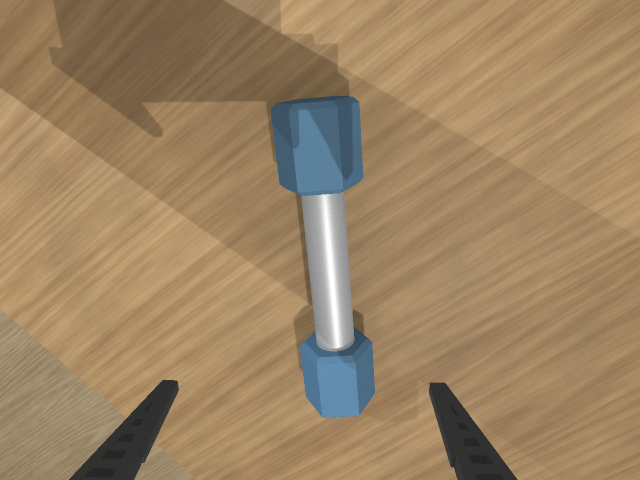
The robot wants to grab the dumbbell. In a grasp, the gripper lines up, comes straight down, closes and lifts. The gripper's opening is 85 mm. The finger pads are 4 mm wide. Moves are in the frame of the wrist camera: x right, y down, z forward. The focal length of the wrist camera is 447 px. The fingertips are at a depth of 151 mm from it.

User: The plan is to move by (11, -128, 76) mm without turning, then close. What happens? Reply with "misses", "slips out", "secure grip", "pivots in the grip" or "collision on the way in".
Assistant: misses

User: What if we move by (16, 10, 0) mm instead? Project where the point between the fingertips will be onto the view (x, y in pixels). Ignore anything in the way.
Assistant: (350, 414)

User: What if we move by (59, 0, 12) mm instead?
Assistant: (464, 375)

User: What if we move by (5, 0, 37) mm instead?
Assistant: (319, 357)

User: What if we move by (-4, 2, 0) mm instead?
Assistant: (291, 393)

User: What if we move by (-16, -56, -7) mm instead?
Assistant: (254, 220)

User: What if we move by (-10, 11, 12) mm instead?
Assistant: (277, 406)

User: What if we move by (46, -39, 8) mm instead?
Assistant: (433, 268)

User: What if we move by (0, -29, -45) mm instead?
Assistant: (295, 326)
